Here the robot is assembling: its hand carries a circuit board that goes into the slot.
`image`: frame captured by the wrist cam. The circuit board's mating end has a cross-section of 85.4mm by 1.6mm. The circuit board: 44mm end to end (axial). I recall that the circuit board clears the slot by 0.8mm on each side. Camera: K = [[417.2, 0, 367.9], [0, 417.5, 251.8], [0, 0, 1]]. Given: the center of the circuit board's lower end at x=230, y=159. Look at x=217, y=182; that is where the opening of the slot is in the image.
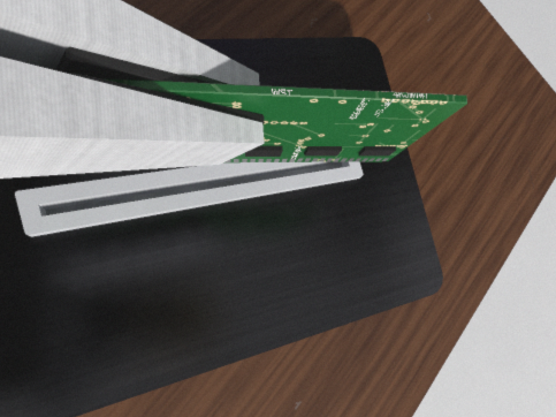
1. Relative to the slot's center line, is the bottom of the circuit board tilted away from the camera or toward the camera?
away
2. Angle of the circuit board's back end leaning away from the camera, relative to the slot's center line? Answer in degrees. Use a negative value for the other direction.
-7
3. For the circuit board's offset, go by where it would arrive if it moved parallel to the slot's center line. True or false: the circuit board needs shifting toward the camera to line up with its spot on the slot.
True
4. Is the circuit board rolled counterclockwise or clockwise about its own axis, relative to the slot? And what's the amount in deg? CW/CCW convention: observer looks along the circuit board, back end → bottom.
clockwise, 10°
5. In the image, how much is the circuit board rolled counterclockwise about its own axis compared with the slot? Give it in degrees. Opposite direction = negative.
-10
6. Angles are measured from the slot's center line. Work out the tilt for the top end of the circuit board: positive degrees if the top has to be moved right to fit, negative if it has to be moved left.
+5°
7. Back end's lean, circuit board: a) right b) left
b
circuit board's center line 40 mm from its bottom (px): x=228, y=98
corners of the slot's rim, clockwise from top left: x=41, y=203, x=345, y=157, x=348, y=166, x=44, y=215
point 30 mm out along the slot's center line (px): x=227, y=145
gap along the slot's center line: 0.0195 m
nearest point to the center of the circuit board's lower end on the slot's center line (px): x=223, y=160
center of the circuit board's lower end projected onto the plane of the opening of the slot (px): x=223, y=181
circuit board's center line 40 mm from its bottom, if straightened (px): x=256, y=81
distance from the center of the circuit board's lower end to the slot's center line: 0.0019 m
